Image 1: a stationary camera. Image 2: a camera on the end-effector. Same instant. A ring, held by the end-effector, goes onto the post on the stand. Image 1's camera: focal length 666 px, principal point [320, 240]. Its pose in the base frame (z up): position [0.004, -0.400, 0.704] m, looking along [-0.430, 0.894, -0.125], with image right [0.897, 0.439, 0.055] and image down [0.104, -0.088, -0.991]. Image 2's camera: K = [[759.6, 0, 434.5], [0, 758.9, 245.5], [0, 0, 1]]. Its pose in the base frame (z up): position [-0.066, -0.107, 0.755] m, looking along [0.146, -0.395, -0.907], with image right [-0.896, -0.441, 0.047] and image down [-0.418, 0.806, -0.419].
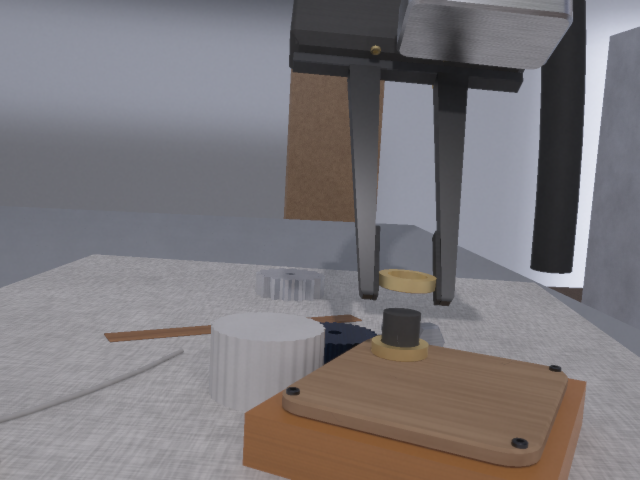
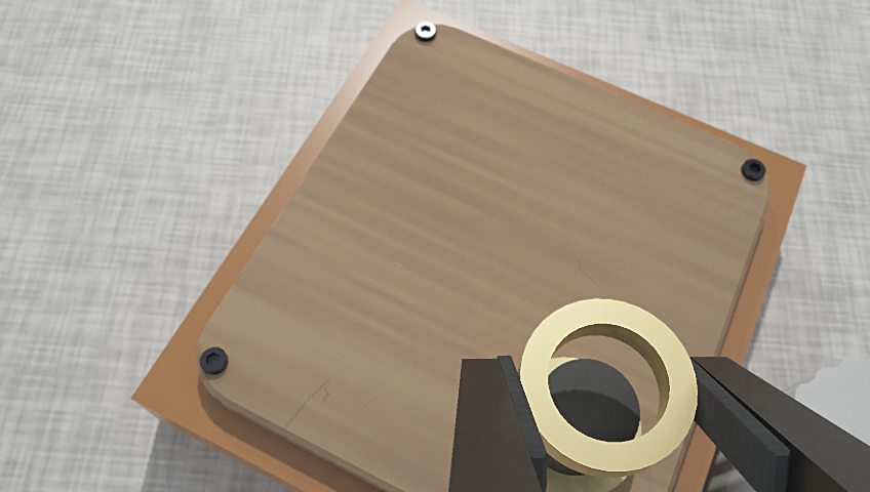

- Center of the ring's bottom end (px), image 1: [406, 286]
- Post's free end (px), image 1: [402, 312]
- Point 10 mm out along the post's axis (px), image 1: [403, 288]
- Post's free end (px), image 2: [589, 408]
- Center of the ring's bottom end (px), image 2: [600, 390]
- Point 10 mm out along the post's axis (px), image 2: [605, 392]
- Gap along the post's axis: 10.6 mm
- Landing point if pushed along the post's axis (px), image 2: [583, 408]
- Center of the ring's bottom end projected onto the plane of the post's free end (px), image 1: [404, 312]
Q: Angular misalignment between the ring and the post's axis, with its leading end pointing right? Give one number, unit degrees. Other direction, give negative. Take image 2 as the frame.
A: +2
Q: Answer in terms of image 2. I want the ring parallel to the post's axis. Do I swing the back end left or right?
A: Right
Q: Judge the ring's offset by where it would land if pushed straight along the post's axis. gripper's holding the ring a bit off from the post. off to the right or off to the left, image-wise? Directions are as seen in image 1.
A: to the right
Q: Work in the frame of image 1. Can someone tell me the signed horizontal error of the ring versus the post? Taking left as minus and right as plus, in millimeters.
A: +0.9 mm
